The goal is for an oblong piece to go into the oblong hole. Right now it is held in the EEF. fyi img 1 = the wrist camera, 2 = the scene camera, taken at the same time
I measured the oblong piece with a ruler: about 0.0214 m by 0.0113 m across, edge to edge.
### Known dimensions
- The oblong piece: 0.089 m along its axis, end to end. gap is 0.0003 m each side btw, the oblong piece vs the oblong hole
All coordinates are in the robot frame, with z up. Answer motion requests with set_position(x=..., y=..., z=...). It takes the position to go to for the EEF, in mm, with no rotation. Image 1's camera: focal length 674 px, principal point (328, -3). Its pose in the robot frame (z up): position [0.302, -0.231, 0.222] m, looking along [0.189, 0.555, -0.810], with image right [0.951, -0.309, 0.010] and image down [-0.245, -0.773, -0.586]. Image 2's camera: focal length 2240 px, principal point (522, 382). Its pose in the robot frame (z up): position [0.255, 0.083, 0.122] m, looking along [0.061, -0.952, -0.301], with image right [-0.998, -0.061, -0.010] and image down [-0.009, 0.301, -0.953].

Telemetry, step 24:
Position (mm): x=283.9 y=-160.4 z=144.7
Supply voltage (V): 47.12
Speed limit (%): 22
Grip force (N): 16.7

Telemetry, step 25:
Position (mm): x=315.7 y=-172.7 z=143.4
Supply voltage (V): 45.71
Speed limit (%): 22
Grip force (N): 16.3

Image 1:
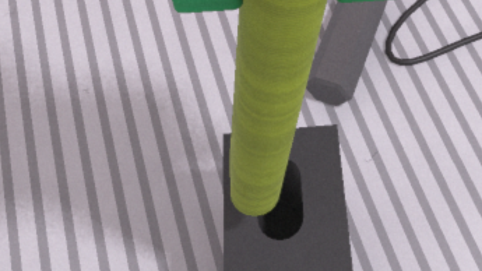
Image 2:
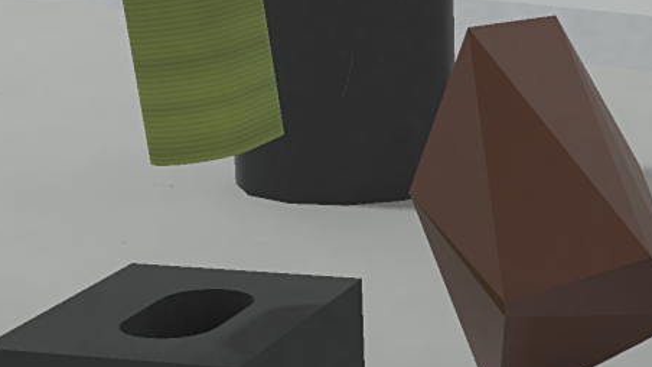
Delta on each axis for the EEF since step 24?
x=31.8 y=-12.3 z=-1.3
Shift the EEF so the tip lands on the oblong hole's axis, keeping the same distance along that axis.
set_position(x=320.5, y=-173.7, z=143.4)
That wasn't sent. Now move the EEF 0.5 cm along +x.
set_position(x=320.7, y=-172.7, z=143.4)
